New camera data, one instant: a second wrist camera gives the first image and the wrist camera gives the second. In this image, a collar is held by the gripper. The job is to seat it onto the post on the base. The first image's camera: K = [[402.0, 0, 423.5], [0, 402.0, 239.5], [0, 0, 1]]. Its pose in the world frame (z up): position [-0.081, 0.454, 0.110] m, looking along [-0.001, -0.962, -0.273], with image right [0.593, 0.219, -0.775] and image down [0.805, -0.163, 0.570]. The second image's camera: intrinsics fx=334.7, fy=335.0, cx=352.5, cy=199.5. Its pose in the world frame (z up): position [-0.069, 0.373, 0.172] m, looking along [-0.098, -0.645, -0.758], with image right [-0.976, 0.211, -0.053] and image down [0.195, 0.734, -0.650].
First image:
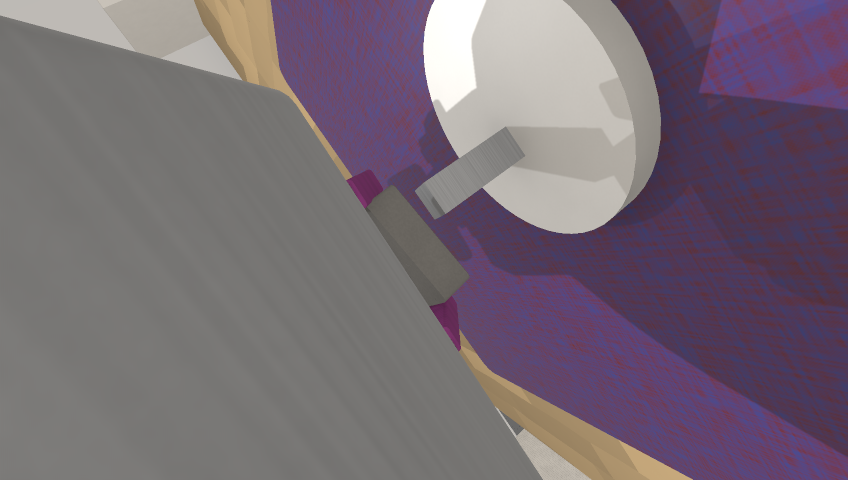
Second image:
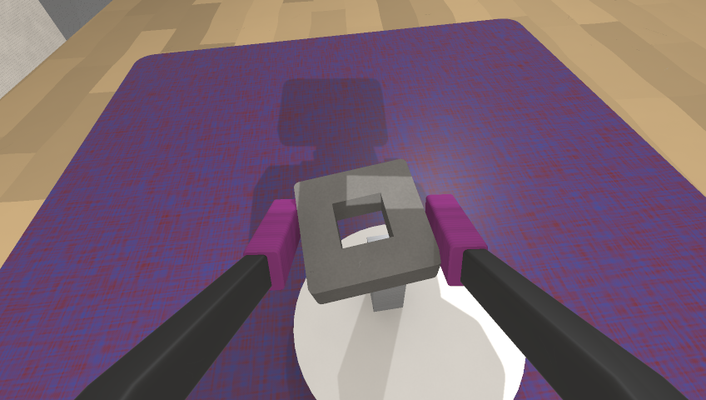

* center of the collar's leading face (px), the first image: (413, 244)
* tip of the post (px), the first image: (429, 202)
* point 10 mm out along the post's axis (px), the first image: (409, 215)
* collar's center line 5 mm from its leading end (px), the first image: (403, 252)
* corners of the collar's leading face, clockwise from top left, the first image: (392, 182), (471, 277), (428, 291), (366, 218)
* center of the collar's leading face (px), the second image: (364, 235)
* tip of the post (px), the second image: (387, 249)
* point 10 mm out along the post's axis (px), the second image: (388, 235)
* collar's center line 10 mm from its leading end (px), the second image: (362, 223)
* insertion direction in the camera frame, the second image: [0.05, 0.65, 0.76]
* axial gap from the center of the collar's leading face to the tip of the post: 16 mm
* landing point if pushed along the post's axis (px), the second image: (365, 258)
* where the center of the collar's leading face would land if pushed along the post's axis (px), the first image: (445, 220)
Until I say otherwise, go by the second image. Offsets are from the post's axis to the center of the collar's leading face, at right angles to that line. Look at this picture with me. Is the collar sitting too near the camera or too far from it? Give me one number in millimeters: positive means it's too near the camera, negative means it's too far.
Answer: +5 mm
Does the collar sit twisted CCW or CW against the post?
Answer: It sits twisted 3° CCW.
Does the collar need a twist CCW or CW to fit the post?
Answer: It needs a 3° twist CW.
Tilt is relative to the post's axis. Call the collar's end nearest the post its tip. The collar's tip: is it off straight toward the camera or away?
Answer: Away, by 9°.
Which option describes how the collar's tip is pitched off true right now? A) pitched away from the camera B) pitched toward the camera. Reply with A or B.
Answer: A
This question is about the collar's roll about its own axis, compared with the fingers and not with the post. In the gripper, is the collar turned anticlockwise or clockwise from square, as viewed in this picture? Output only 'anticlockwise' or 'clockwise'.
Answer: anticlockwise
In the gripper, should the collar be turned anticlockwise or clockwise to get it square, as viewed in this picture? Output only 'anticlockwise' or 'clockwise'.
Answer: clockwise
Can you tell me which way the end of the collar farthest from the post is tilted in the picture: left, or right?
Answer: Left
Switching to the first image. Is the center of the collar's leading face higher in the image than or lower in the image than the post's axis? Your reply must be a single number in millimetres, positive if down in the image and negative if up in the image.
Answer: +10
